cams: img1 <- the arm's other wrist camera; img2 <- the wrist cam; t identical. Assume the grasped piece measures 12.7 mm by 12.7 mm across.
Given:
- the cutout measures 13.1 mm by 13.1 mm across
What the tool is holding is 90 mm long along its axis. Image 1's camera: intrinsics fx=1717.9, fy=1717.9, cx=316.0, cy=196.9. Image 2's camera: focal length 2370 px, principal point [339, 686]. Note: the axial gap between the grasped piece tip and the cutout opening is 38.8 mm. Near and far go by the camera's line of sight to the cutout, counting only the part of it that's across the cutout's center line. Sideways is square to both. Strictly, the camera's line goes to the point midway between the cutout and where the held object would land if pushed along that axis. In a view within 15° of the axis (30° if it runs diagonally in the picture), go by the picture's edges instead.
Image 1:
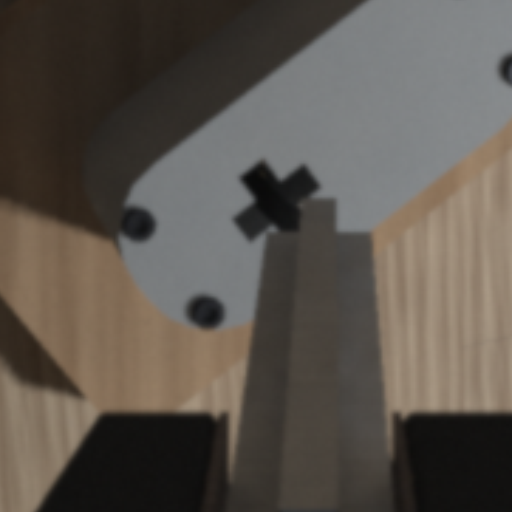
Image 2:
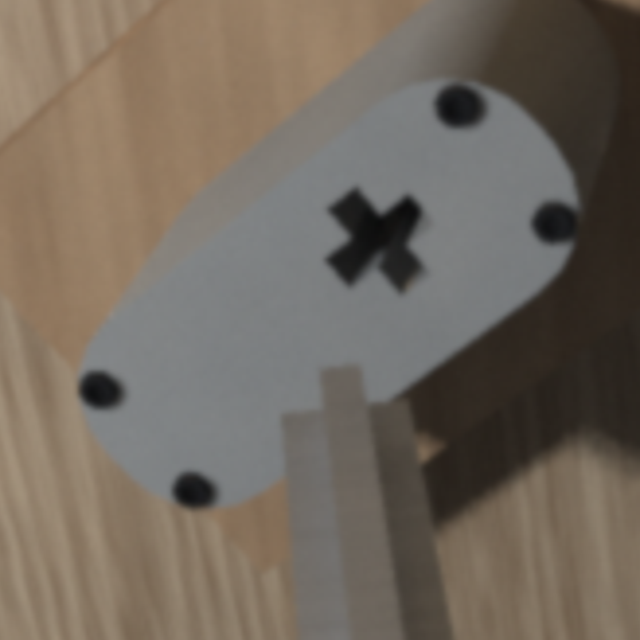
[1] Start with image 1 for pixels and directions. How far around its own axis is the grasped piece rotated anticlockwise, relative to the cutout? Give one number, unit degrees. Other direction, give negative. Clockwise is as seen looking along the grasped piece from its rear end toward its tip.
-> -36
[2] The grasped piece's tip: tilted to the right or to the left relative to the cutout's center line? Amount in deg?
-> 15° right
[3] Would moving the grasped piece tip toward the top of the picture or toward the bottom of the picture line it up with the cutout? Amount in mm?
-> 4 mm down
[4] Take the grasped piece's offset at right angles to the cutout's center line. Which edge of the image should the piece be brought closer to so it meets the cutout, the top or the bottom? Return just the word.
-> bottom
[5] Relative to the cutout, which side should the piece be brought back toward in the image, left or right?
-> Right
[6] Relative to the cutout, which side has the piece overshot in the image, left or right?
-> Left
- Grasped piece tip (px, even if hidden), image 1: [319, 247]
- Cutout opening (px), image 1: [276, 203]
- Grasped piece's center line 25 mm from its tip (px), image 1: [317, 311]
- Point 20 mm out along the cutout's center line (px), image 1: [311, 236]
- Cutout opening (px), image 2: [379, 241]
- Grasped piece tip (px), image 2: [346, 422]
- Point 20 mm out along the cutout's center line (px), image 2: [343, 313]
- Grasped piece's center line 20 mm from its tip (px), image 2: [358, 511]
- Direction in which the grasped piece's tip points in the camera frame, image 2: [-0.05, -0.50, 0.86]
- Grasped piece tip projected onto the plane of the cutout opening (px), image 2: [415, 271]
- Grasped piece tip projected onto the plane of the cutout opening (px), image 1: [250, 179]
